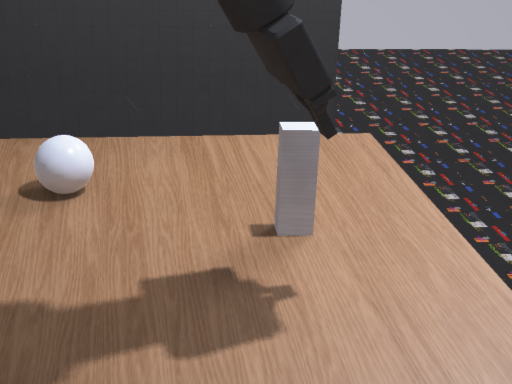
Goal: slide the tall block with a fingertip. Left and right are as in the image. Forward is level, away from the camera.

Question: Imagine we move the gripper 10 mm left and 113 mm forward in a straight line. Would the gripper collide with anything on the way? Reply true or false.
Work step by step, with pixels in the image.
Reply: Path of the gripper's tip: (328, 133) to (307, 93)
Height above the table: 130 mm to 130 mm
Nothing is in the way.
Answer: false
